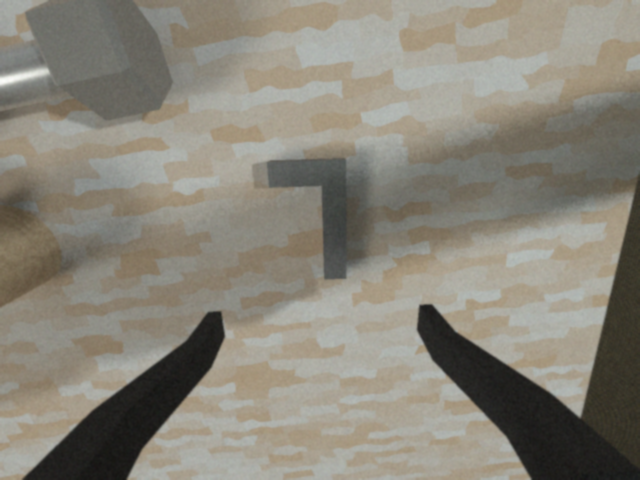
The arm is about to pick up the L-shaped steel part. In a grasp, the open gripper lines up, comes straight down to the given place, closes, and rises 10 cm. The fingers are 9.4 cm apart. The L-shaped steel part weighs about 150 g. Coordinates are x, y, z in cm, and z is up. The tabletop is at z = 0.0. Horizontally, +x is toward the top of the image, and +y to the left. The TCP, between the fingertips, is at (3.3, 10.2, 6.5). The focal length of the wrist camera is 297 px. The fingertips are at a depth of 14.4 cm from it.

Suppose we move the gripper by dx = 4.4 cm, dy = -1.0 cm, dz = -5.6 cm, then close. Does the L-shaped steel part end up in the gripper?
Yes
